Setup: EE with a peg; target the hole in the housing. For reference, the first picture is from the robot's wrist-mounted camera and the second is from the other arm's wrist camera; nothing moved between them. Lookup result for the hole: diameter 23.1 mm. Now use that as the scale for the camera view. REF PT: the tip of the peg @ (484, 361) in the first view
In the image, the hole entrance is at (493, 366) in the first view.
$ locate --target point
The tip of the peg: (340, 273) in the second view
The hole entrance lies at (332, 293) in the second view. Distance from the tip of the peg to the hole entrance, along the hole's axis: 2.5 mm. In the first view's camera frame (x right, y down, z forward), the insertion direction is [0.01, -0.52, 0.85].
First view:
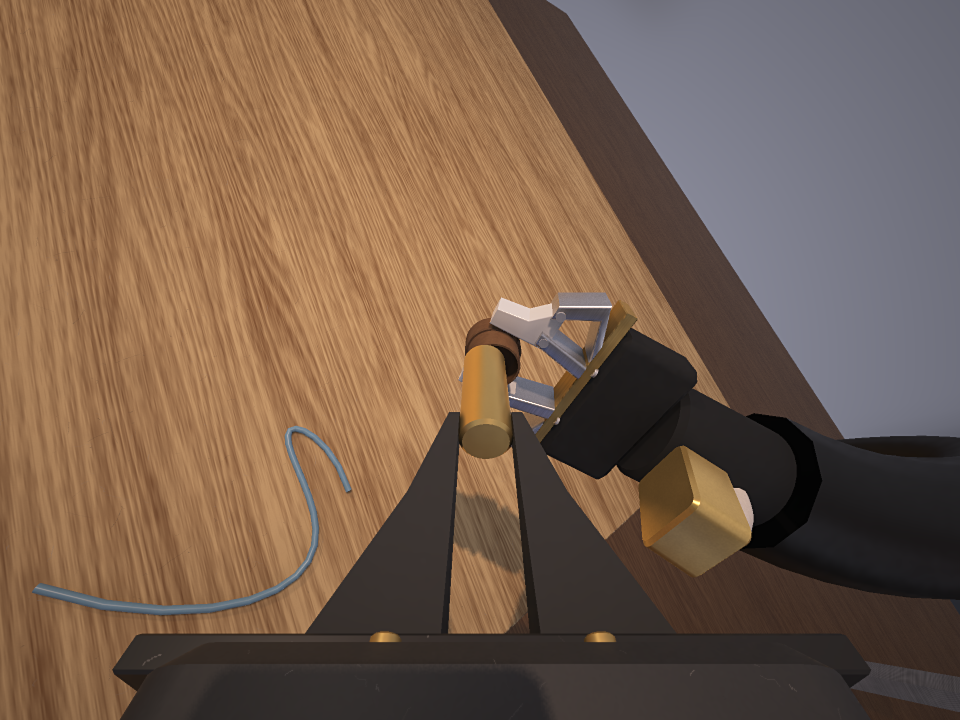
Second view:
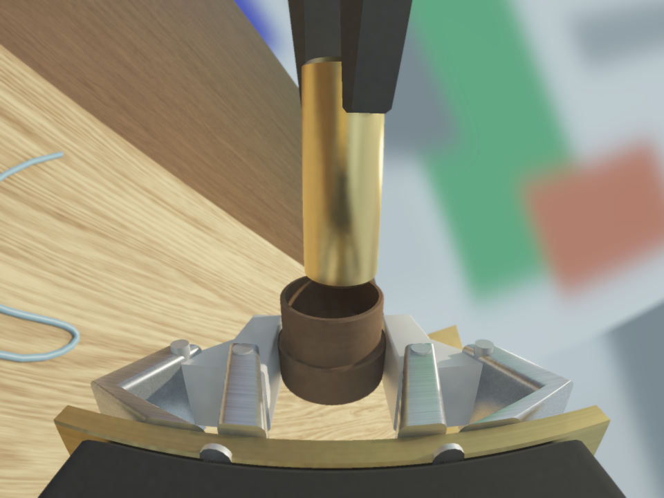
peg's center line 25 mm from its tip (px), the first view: (485, 393)
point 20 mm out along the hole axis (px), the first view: (494, 392)
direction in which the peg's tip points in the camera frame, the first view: [0.00, -0.52, 0.85]
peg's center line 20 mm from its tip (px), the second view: (341, 197)
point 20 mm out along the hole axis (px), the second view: (332, 214)
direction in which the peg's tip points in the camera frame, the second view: [-0.01, 0.93, 0.37]
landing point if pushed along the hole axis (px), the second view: (340, 282)
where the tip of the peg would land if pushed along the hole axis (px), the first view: (484, 358)
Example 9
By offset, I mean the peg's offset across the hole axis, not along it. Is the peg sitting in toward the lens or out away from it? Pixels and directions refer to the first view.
in
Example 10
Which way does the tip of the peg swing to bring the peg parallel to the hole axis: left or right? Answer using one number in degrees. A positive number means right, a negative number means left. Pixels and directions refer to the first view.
1
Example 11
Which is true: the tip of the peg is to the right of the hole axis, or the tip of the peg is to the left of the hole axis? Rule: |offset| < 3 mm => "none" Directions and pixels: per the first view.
left
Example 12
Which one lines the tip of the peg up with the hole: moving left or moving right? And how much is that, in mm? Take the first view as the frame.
right, 4 mm
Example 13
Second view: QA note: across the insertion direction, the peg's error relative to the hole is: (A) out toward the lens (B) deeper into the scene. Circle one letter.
B
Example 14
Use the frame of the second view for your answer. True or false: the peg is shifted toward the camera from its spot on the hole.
False
